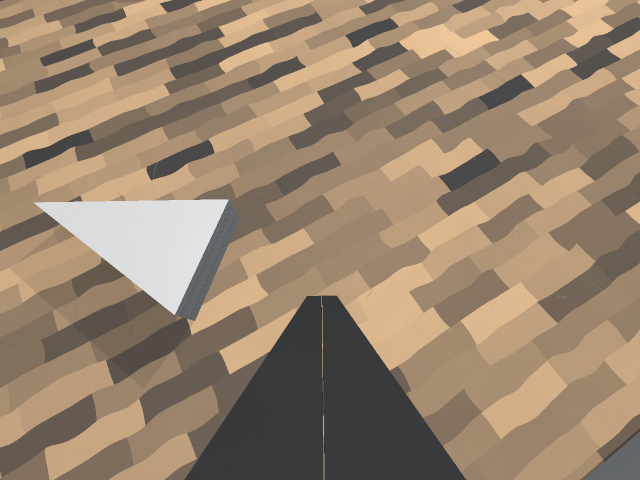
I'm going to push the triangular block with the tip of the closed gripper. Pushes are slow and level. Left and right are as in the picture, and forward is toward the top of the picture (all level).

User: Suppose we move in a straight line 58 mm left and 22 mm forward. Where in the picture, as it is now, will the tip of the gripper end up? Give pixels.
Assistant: [180, 251]

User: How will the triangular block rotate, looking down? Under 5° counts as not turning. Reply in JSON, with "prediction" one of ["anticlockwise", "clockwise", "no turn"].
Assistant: {"prediction": "no turn"}
